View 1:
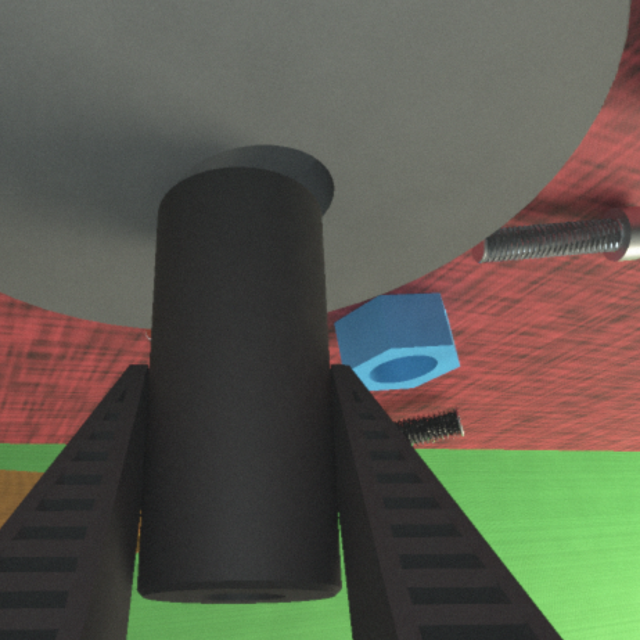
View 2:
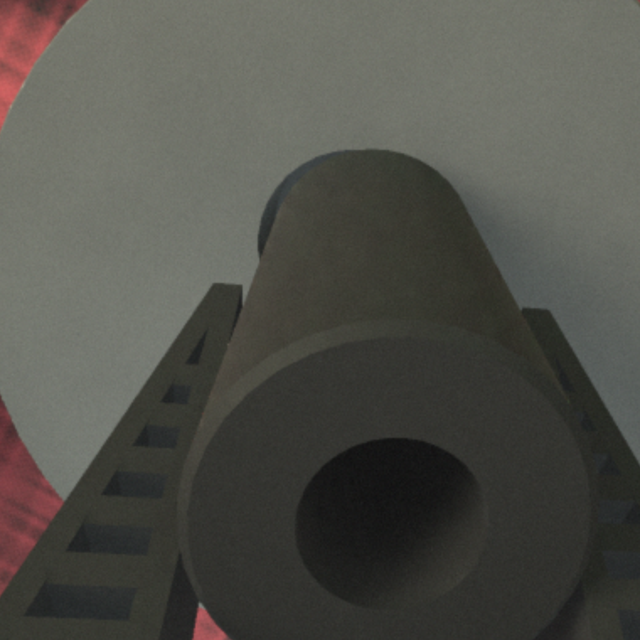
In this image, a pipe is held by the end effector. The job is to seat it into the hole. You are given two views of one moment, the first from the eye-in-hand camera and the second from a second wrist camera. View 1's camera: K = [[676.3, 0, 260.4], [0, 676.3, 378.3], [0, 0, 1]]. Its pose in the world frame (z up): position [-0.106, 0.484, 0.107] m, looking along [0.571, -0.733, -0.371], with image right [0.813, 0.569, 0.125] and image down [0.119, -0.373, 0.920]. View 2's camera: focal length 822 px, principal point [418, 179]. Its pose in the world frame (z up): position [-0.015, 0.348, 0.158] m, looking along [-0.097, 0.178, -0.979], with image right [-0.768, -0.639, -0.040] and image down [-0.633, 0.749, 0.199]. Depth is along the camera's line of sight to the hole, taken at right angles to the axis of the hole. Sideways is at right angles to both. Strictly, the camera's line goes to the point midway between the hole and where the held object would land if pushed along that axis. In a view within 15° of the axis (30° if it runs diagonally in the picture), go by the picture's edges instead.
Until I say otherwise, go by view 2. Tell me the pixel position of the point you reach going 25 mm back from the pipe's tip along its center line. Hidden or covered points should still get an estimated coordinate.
[376, 299]
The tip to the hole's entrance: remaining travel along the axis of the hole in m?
0.004 m
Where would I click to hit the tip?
[373, 248]
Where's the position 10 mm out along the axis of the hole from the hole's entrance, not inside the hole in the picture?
[350, 265]
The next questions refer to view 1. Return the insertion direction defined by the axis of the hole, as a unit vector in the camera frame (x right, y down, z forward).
[-0.13, -0.92, 0.37]
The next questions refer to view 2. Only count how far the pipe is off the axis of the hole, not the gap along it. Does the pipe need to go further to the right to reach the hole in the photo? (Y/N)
N
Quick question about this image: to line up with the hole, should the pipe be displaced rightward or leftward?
It should be displaced leftward.
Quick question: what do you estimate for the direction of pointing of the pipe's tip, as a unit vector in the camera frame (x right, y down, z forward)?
[-0.07, -0.21, 0.97]
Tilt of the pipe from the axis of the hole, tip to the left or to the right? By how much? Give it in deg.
6 deg left
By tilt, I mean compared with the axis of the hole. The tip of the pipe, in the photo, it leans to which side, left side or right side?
left
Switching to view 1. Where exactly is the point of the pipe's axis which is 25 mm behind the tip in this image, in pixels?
[240, 325]
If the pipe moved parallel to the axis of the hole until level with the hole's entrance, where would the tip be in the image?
[238, 207]
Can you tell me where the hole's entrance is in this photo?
[252, 202]
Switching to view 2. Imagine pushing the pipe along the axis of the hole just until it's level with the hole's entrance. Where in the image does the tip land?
[375, 243]
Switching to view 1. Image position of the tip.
[240, 221]
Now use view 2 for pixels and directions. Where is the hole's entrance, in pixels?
[356, 248]
